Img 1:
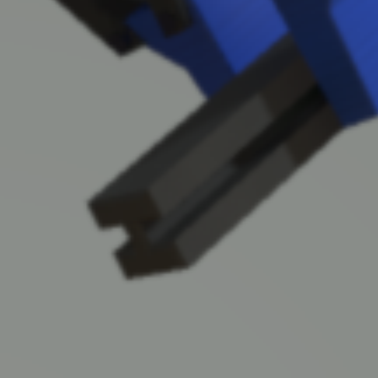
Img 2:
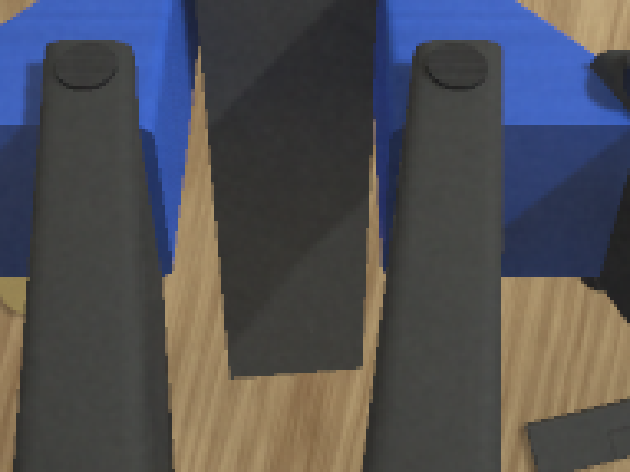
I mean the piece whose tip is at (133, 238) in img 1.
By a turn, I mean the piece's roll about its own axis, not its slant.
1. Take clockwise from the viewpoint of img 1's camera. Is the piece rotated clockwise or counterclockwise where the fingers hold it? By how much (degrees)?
5° clockwise

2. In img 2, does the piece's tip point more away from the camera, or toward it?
Away
